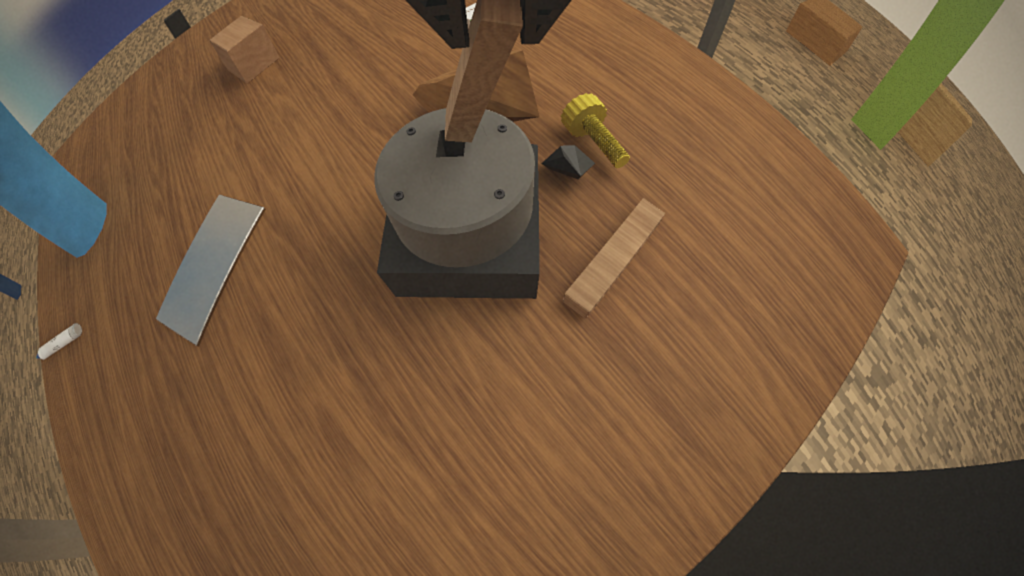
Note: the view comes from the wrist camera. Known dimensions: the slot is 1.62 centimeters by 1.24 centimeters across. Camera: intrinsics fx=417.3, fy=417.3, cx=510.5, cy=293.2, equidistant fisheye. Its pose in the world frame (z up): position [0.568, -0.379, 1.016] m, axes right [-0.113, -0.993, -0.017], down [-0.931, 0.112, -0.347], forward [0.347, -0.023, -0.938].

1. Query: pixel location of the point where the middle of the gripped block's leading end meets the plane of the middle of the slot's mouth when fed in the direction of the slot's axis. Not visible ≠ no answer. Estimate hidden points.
[459, 134]

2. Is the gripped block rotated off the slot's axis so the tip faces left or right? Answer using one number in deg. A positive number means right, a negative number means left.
-13

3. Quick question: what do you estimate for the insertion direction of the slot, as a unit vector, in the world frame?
[0.00, 0.00, -1.00]

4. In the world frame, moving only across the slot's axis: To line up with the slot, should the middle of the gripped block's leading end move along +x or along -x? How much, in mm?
-x, 5 mm

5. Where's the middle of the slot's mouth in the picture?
[451, 143]

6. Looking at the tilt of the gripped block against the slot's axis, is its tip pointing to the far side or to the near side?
far side

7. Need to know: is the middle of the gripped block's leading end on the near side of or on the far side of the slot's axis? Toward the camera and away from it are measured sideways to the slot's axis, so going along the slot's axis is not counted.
far side

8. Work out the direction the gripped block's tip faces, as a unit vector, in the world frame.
[0.26, 0.25, -0.93]

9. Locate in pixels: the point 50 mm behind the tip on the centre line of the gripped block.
[481, 58]

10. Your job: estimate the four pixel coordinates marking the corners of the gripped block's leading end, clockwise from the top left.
[446, 112], [470, 113], [470, 141], [445, 140]

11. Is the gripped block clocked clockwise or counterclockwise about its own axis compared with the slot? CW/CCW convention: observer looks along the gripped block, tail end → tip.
counterclockwise

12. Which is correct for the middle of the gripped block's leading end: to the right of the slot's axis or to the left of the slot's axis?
right

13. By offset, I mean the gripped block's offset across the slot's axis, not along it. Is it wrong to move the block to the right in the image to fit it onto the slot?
Yes

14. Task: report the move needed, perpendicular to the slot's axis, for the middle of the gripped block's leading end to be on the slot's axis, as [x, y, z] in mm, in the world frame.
[-4.5, 4.0, 0.0]

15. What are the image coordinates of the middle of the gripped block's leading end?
[458, 126]

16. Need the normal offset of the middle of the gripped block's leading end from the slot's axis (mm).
6 mm
